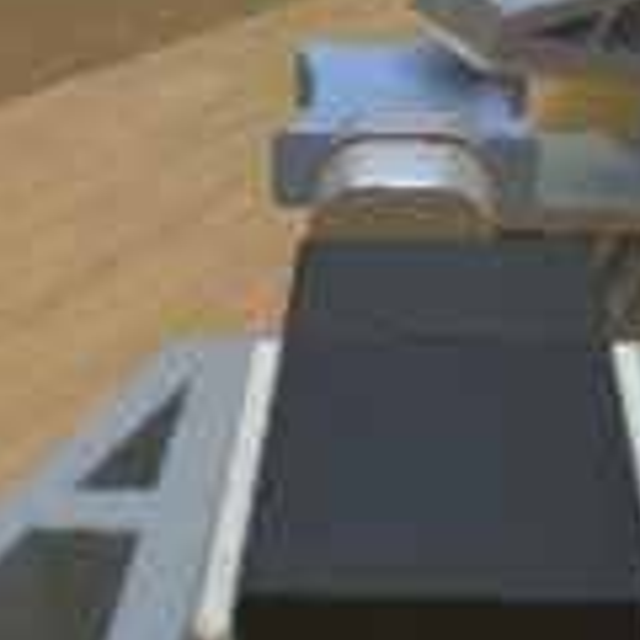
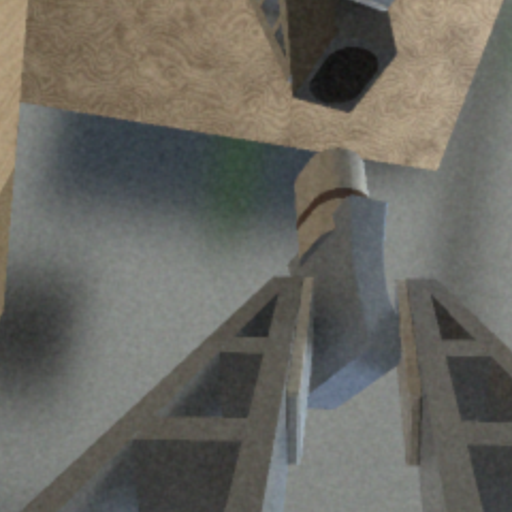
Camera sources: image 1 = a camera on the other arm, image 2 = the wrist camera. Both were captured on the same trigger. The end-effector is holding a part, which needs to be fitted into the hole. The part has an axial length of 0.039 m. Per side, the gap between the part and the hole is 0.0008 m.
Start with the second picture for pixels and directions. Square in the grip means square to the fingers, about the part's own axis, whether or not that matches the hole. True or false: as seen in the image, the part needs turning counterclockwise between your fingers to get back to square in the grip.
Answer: True

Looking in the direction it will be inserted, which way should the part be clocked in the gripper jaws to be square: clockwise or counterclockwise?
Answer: Counterclockwise

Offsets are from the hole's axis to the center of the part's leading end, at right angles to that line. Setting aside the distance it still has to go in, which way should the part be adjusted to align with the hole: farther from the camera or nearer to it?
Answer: Nearer

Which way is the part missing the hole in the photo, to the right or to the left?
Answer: It's missing it to the left.

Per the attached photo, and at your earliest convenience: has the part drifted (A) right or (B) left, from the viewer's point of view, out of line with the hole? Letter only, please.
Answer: B
